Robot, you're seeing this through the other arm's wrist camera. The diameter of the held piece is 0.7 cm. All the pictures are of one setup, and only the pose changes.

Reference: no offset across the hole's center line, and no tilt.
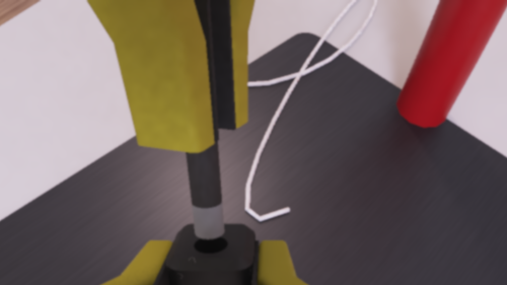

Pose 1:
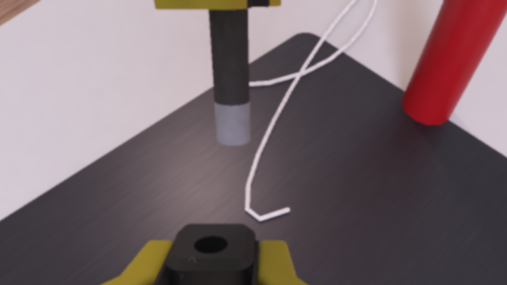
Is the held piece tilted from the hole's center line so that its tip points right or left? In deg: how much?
0°

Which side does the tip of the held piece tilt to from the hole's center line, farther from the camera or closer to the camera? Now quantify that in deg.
Farther, 2°
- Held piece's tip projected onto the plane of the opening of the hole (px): (239, 245)

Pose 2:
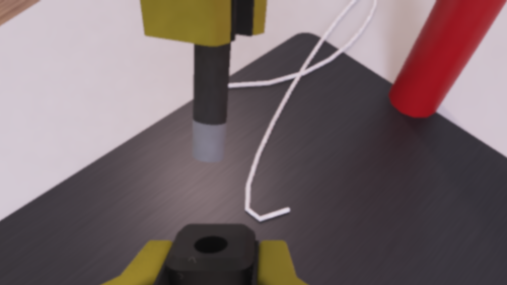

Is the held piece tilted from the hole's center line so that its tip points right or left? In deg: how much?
Left, 7°

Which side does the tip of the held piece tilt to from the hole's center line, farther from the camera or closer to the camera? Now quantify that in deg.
Farther, 2°
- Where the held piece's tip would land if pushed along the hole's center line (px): (215, 241)

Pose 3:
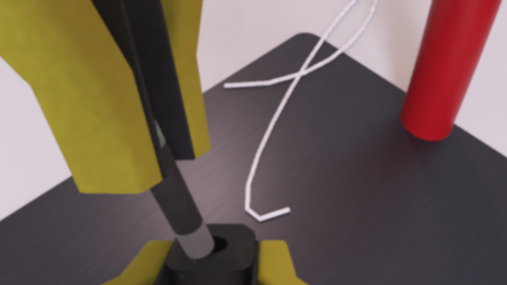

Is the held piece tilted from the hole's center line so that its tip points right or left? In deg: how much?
Right, 15°

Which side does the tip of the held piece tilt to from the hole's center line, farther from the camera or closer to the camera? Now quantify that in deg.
Farther, 13°
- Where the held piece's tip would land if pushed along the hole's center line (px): (200, 252)

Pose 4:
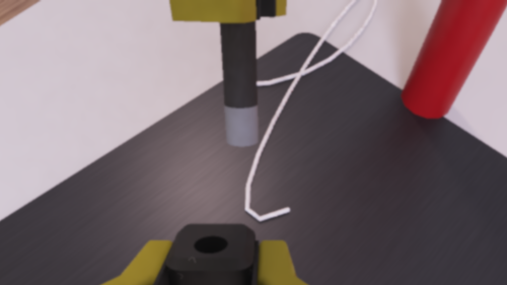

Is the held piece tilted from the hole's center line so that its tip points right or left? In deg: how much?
0°

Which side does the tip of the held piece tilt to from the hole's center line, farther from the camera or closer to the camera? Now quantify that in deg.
0°
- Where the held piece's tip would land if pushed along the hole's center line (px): (246, 235)

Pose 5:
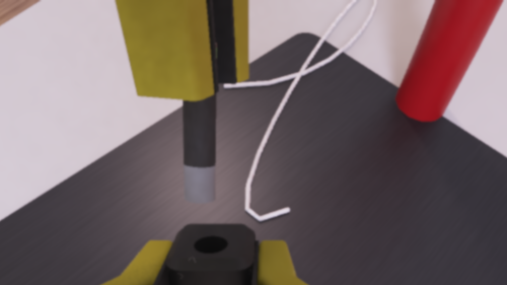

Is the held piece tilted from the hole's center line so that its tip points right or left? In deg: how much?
Left, 5°

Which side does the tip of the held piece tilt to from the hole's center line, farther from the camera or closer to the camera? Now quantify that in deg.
Closer, 8°
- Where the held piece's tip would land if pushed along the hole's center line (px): (204, 243)

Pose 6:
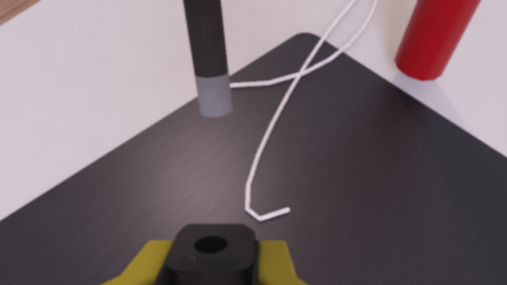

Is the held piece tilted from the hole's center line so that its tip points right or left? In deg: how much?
Right, 4°

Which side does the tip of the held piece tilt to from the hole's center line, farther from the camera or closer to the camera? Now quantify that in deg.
Farther, 6°
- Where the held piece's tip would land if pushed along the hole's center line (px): (225, 232)

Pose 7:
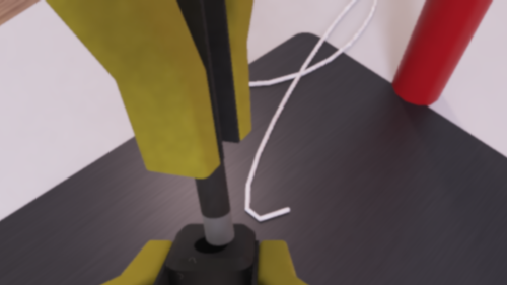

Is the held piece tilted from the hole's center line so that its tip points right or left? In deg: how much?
Right, 4°

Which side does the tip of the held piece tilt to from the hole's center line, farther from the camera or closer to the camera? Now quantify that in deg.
Farther, 7°
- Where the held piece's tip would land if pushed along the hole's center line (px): (220, 238)
